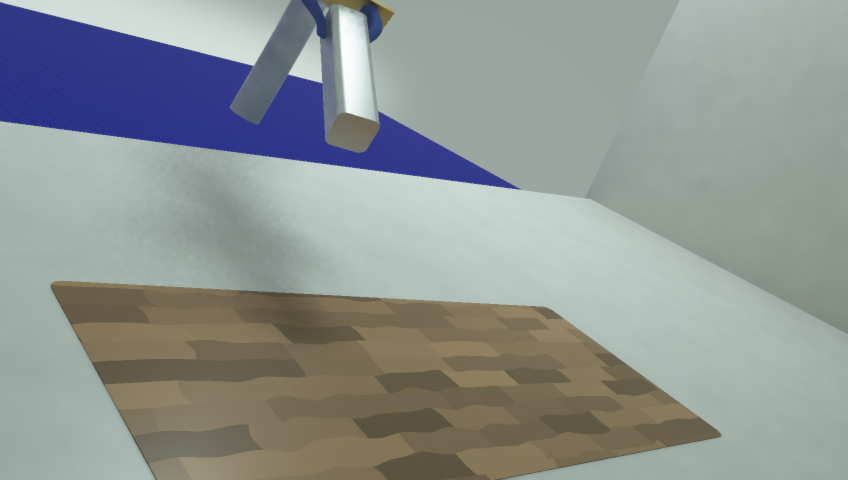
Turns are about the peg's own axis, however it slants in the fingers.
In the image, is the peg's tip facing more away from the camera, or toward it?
Toward

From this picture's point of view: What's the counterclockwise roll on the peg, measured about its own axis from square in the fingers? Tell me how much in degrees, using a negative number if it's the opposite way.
8
